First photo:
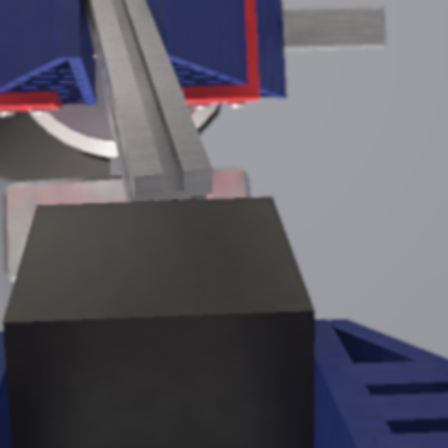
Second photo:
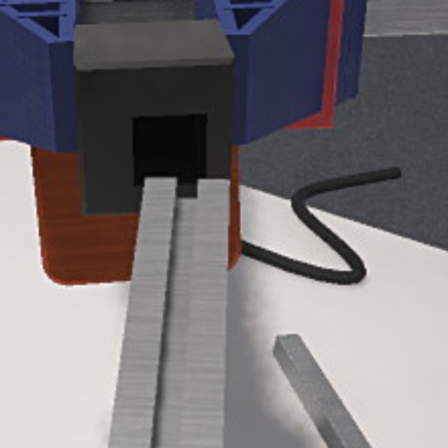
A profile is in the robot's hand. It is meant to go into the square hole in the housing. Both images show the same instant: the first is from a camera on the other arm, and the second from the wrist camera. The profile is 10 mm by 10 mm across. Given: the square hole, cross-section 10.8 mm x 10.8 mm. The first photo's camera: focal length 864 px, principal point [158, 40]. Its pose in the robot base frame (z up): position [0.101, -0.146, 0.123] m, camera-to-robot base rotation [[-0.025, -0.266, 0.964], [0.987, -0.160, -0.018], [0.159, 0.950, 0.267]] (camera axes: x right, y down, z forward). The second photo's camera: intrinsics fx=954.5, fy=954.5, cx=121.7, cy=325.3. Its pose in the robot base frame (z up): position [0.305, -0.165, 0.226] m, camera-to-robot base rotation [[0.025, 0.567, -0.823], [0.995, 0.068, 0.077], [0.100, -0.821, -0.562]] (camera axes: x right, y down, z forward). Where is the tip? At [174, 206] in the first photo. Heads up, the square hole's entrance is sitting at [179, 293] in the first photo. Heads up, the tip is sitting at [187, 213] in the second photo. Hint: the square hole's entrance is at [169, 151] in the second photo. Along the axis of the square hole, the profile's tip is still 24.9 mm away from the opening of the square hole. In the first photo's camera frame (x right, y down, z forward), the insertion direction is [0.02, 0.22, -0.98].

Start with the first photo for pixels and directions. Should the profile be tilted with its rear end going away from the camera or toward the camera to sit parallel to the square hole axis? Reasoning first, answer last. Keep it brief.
Tip at [174, 206]
50 mm back along its center line: [126, 49]
If it were straight, that would be at [164, 95]
The difference has a component of 51.1 px toward the camera
At about 5.33 px/mm, that's 51.1 / 5.33 = 9.6 mm
Its rear end leans asin(9.6 / 50) = 11° that way, so its tip points away from the camera
=> Away
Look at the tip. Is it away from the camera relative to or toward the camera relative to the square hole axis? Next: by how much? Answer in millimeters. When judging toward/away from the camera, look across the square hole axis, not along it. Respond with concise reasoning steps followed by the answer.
Tip at [174, 206], square hole at [179, 293]
Gap along the axis ≈ 24.9 mm
Pushed straight in, it lands at [182, 308]
Its miss has a component of 16.1 px away from the camera
Scale that way ≈ 9.19 px/mm
Offset = 16.1 / 9.19 = 1.8 mm
=> Away, 1.8 mm
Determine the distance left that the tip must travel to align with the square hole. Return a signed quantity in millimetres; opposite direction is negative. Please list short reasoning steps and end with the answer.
Tip at [174, 206], square hole at [179, 293]
Gap along the axis ≈ 24.9 mm
Pushed straight in, it lands at [182, 308]
Its miss has a component of 2.5 px right
Scale that way ≈ 10.12 px/mm
Offset = 2.5 / 10.12 = 0.2 mm
=> 0.2
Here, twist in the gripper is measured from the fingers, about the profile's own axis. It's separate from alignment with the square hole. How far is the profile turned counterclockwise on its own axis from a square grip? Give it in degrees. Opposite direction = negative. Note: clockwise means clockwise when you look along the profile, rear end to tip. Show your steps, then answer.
Across its tip, its midline runs from [134, 210] to [212, 202]
Square in the fingers, that would run from [135, 210] to [212, 202]
So it's rolled about 1° counterclockwise
=> 1
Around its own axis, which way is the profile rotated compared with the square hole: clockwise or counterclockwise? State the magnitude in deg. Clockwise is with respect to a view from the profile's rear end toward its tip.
0°
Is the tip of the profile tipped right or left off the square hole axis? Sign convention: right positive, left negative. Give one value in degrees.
7
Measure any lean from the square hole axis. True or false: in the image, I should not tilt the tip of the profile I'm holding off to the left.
False
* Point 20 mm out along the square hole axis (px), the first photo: [172, 209]
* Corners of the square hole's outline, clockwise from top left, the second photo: [131, 116], [207, 113], [206, 183], [133, 186]
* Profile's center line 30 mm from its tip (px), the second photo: [172, 391]
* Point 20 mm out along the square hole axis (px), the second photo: [181, 209]
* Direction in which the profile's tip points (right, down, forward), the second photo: [0.10, -0.68, 0.73]
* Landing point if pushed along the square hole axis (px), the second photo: [172, 139]
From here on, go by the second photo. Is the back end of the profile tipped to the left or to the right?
left
